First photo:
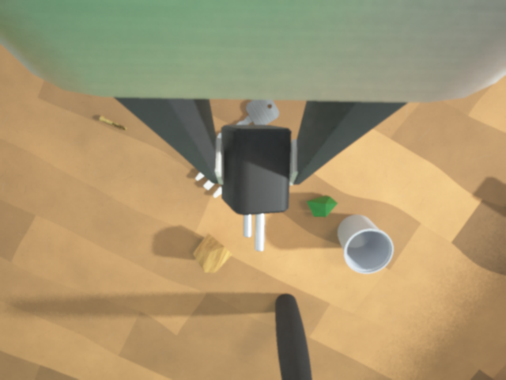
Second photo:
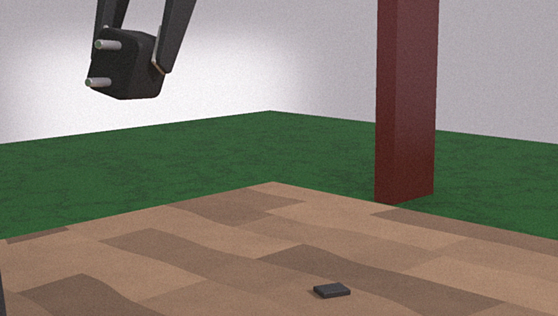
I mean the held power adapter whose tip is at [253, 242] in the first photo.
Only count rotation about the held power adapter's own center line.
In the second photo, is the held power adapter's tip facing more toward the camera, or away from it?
toward
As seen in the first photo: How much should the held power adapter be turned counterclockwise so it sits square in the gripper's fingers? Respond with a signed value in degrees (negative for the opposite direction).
-18
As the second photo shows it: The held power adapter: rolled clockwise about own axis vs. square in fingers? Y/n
yes
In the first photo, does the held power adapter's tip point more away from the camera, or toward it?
away
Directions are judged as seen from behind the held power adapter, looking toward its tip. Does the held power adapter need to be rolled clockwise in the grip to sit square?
yes
